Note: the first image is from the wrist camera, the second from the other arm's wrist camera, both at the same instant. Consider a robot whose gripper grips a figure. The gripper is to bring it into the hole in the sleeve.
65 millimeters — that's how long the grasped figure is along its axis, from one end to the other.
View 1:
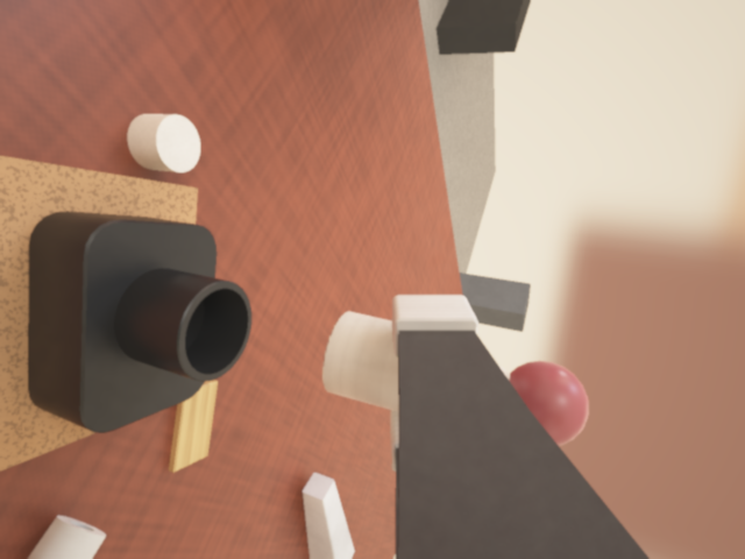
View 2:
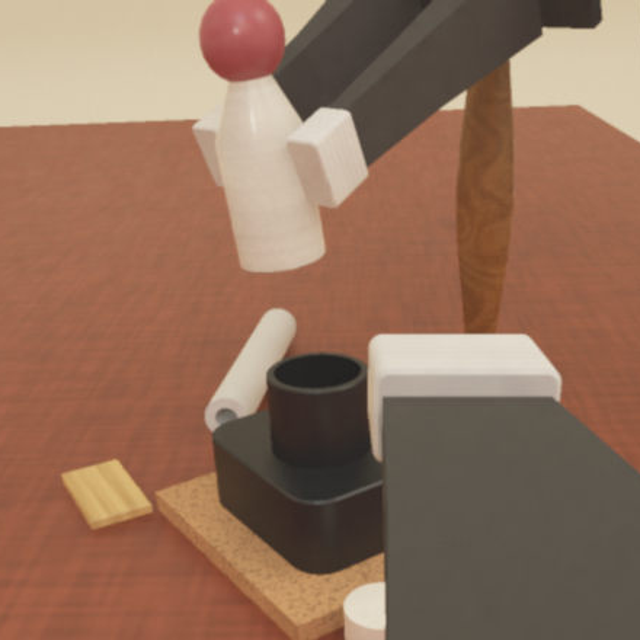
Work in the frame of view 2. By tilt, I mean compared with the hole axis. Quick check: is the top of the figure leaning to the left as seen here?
Yes.

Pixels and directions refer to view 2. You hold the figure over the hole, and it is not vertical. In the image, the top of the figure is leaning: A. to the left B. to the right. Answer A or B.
A

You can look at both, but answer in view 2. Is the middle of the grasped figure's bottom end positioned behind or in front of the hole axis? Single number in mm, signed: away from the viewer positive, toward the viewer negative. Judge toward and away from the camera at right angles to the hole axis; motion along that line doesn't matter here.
-5

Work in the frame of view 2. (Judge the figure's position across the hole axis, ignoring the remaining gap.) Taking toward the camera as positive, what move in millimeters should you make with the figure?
-5 mm

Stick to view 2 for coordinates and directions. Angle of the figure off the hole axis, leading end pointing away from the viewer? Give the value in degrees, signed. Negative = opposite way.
1
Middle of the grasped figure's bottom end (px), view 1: (338, 351)
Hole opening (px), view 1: (219, 331)
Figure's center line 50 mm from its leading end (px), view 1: (521, 397)
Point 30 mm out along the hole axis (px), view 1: (306, 354)
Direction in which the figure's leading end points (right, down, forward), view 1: [-0.95, -0.20, 0.26]
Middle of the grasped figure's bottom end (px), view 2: (283, 258)
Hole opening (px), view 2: (317, 370)
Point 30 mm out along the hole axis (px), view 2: (312, 270)
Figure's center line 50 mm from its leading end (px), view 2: (246, 61)
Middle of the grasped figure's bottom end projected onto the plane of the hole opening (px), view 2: (290, 378)
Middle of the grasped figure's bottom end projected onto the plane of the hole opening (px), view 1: (240, 326)

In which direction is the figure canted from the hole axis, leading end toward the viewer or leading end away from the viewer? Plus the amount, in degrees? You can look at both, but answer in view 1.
Toward, 7°

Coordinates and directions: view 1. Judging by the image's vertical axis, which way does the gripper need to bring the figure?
Down

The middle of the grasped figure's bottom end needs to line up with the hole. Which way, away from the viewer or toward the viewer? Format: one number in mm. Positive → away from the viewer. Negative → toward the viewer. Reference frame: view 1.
-9

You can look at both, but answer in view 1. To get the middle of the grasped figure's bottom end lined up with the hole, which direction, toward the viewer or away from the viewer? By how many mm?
Toward, 9 mm
